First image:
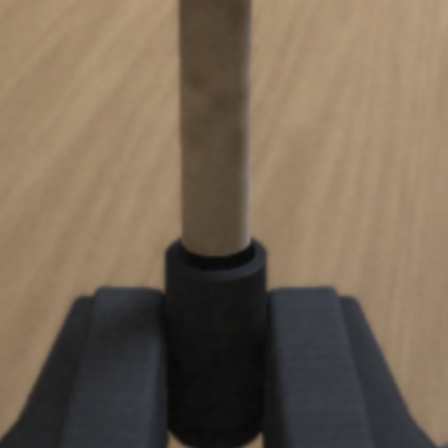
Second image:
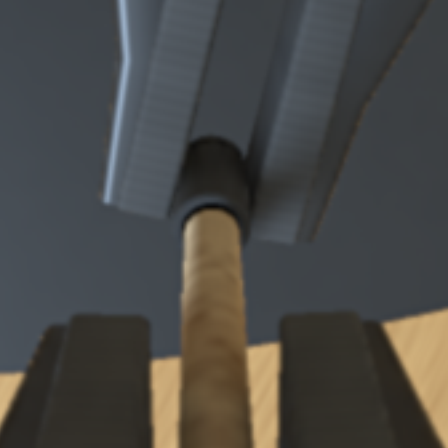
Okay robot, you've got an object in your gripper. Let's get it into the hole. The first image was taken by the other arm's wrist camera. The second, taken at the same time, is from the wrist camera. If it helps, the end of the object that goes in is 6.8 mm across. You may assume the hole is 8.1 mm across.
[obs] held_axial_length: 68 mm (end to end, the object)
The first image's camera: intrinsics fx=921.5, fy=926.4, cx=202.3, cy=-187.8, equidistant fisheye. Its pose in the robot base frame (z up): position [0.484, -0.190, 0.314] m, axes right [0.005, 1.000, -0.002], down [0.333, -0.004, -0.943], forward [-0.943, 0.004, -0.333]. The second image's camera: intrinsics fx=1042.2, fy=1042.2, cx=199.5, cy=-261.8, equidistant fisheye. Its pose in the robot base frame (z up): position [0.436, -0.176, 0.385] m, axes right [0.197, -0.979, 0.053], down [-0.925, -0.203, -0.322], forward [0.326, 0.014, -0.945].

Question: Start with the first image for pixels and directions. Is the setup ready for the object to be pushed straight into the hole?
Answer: Yes. It's lined up and straight, so push it straight in.

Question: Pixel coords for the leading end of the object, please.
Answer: [215, 239]

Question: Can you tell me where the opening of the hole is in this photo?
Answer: [215, 251]

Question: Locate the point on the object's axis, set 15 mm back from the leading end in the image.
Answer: [215, 101]

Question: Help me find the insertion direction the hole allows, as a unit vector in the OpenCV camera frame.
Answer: [0.00, 1.00, 0.03]

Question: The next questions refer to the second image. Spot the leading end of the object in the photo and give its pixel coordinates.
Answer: [212, 233]

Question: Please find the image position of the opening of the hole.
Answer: [211, 229]

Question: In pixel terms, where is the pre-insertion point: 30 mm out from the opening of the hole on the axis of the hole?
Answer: [212, 345]

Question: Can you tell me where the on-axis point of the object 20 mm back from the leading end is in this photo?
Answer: [213, 305]

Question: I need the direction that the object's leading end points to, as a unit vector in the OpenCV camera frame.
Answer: [0.00, 0.04, 1.00]

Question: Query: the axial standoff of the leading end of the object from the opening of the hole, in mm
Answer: 1.5

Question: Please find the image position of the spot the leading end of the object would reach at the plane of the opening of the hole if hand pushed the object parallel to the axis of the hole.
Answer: [212, 228]

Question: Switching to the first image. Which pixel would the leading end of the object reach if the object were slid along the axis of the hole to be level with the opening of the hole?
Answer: [215, 252]
